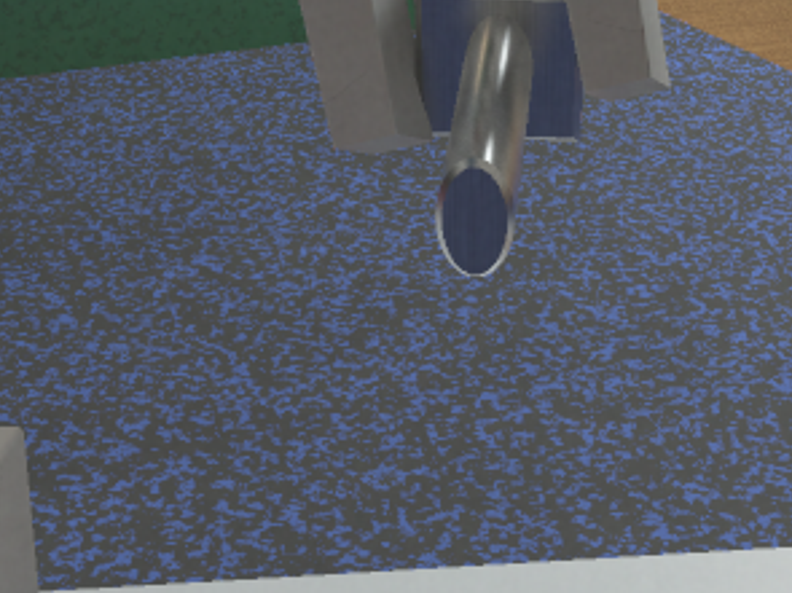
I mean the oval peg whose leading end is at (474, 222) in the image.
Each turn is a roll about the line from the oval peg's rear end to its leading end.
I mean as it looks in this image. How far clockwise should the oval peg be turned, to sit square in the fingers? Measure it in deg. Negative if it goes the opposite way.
-18

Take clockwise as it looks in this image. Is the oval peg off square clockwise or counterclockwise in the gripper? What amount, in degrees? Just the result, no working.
clockwise, 18 degrees
